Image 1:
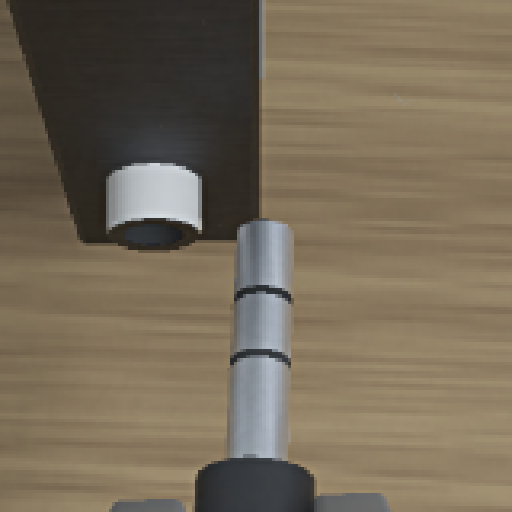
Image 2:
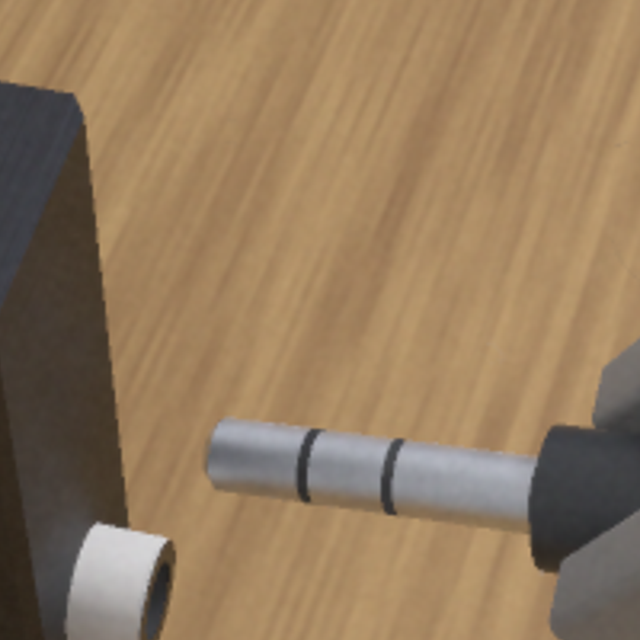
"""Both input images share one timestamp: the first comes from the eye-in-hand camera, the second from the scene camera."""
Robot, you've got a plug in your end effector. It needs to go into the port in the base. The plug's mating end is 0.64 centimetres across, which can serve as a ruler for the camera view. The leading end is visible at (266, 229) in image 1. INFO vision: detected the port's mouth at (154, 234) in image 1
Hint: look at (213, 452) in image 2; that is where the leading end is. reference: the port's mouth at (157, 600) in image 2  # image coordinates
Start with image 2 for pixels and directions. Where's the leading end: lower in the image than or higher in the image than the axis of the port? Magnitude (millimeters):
higher, 13.1 mm
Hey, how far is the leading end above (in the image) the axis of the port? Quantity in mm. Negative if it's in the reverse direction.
+13.1
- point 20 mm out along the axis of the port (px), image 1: (156, 407)
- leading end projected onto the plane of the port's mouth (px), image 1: (265, 215)
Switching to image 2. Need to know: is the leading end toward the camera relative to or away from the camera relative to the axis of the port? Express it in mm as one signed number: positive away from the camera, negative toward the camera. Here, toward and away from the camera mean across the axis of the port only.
+2.7
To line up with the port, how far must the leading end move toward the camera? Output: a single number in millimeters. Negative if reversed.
+2.7
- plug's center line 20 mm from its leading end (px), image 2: (433, 482)
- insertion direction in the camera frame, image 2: [-0.96, -0.17, 0.21]
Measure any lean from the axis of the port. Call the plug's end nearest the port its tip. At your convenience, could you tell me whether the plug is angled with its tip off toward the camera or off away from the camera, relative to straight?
Away
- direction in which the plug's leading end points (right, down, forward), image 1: [0.03, -0.87, 0.48]
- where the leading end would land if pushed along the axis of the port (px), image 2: (195, 449)
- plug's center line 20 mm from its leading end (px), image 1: (259, 392)
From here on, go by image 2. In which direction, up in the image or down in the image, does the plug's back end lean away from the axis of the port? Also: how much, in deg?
up, 3.2°
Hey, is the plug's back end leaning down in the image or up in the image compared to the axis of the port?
up
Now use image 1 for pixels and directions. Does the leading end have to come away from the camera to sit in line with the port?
yes
